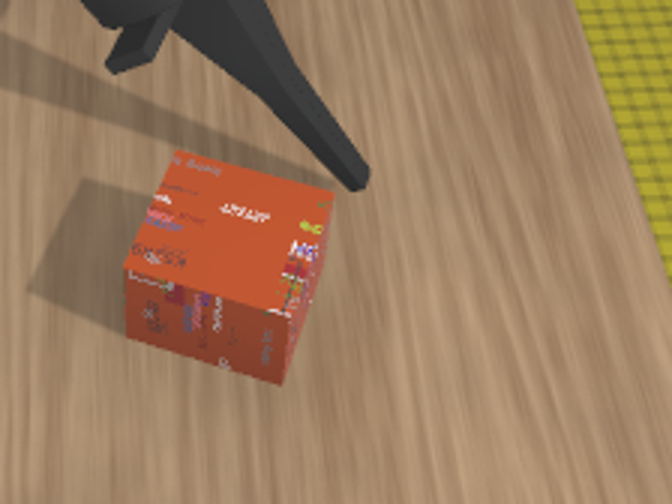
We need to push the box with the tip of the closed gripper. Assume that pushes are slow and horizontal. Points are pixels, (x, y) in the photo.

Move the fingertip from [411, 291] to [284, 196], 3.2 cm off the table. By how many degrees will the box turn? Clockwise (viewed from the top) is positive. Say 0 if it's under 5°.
-42
